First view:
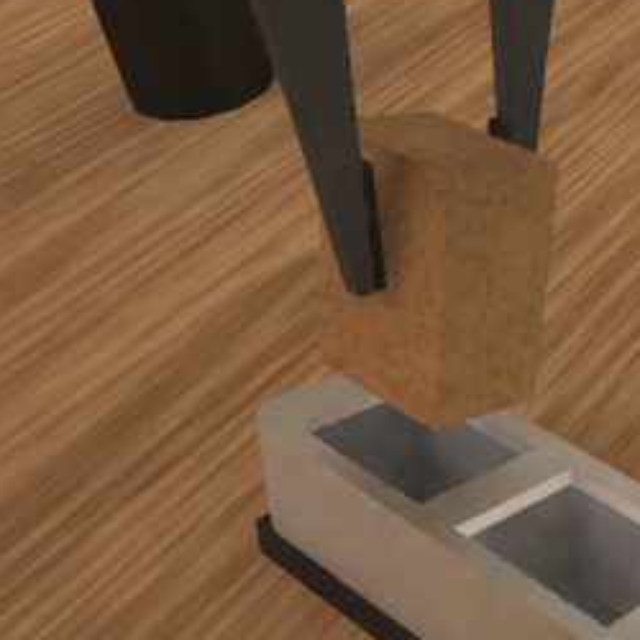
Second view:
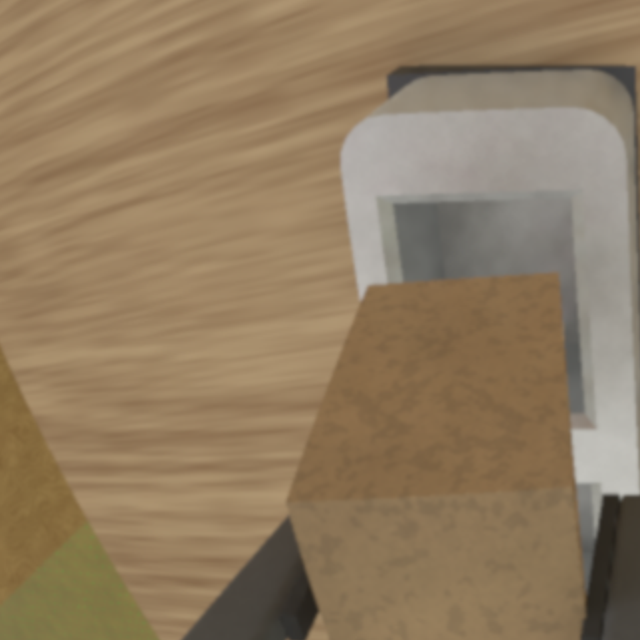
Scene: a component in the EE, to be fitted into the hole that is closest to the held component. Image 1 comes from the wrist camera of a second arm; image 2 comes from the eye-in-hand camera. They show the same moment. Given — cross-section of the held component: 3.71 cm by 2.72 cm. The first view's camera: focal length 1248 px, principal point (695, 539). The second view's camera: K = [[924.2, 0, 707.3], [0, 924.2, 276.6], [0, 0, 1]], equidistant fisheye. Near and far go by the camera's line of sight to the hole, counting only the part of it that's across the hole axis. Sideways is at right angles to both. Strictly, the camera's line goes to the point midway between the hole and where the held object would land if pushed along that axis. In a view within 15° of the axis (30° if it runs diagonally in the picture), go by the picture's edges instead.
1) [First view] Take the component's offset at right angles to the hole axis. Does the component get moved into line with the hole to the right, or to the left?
left
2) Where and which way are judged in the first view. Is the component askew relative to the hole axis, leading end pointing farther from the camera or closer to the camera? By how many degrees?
closer, 4°
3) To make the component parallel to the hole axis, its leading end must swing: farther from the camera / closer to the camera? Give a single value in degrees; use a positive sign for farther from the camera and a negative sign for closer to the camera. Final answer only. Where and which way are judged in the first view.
4
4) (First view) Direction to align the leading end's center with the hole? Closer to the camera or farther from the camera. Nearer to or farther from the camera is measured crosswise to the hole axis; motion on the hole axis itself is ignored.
farther
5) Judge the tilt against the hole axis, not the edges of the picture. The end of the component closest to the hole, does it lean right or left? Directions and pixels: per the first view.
It leans left.
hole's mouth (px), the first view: (415, 436)
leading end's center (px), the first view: (426, 380)
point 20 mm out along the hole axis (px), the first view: (410, 355)
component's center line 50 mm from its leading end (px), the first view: (440, 141)
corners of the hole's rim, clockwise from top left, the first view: (308, 424), (411, 383), (523, 448), (420, 497)
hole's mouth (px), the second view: (489, 318)
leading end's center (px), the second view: (476, 393)
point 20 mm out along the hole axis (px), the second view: (465, 380)
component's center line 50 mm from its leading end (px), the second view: (456, 637)
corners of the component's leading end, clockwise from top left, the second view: (367, 284), (559, 271), (576, 488), (407, 499)
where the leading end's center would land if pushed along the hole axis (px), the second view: (493, 344)
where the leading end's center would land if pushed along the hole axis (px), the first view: (430, 444)
